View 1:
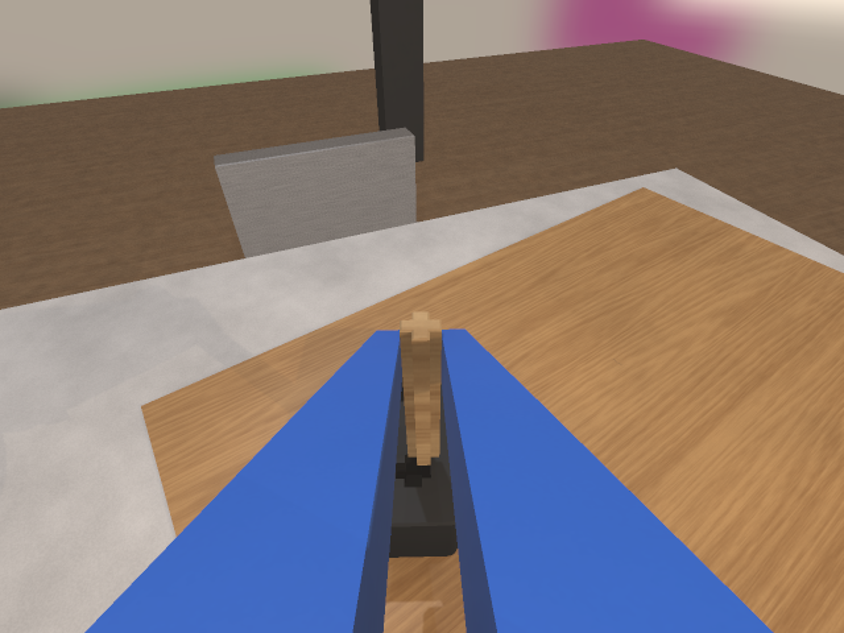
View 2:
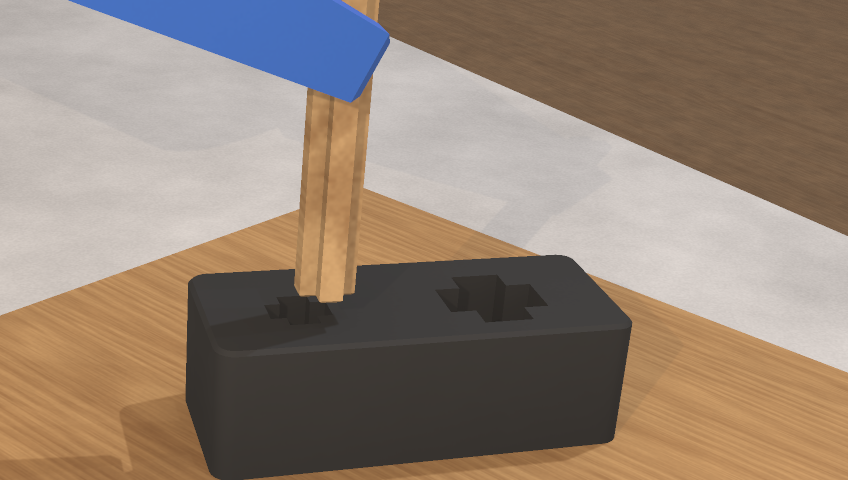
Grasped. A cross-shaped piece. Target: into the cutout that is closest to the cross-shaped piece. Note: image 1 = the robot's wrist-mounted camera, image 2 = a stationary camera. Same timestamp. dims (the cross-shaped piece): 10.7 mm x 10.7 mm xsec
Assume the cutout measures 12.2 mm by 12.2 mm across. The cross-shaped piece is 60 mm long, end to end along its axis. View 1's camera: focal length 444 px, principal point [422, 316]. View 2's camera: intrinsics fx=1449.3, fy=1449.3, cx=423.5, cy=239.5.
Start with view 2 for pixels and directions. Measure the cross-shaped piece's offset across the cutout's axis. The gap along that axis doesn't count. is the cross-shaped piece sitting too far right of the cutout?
yes

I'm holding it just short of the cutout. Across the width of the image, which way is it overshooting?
To the right.

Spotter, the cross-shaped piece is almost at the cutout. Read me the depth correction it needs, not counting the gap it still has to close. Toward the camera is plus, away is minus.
-2.6 mm

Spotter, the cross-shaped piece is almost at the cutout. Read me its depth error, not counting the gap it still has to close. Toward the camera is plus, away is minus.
+2.6 mm

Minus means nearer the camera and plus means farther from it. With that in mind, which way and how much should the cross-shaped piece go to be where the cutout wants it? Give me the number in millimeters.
+2.6 mm
